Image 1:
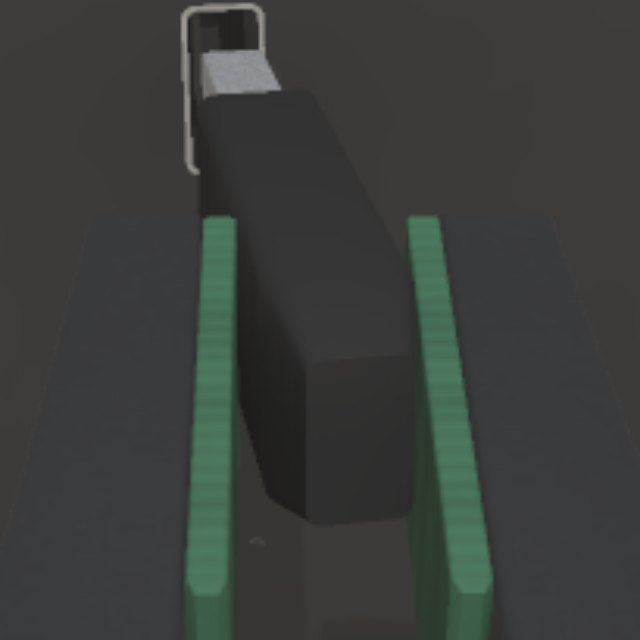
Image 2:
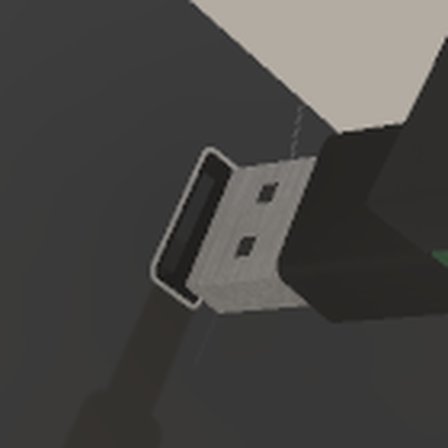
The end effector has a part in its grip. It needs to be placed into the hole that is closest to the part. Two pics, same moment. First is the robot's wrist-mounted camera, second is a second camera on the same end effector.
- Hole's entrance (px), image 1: x=224, y=90
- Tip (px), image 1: x=233, y=127
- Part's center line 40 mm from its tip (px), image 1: x=333, y=374
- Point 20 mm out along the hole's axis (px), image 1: x=250, y=203
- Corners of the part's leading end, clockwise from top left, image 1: x=200, y=51, x=262, y=48, x=264, y=200, x=205, y=204
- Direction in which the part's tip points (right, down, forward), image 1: [-0.17, -0.42, 0.89]
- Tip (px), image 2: x=225, y=240
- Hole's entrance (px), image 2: x=201, y=227
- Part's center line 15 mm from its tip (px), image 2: x=356, y=225
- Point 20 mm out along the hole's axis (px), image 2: x=363, y=209
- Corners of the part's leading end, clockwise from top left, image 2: x=232, y=167, x=265, y=197, x=218, y=314, x=182, y=286
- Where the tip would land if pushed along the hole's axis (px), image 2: x=197, y=243
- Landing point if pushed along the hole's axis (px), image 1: x=228, y=108

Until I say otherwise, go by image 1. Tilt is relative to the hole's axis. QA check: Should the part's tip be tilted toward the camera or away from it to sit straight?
The tip should be tilted 2° toward the camera.

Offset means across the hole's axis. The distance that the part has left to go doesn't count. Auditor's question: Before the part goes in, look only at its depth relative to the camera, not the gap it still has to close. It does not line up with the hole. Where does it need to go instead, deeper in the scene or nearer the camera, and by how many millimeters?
Nearer the camera, 1 mm

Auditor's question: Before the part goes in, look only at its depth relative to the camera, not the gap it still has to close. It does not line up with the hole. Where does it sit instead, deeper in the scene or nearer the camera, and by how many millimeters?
Deeper in the scene, 1 mm

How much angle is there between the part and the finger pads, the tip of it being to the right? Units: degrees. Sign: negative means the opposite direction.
-9

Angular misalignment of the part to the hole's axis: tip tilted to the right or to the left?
Left

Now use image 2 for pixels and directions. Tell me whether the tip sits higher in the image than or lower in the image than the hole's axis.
Lower

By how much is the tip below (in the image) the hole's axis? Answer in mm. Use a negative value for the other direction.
1
